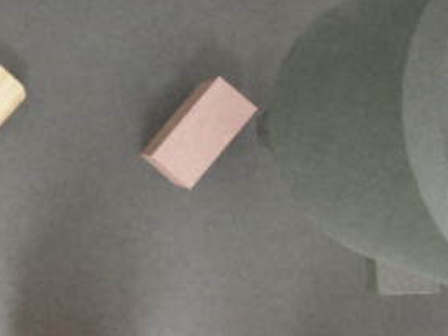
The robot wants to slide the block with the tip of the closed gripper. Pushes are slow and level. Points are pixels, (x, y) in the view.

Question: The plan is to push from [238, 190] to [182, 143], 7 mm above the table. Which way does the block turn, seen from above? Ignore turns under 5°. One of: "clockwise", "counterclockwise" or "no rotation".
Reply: clockwise
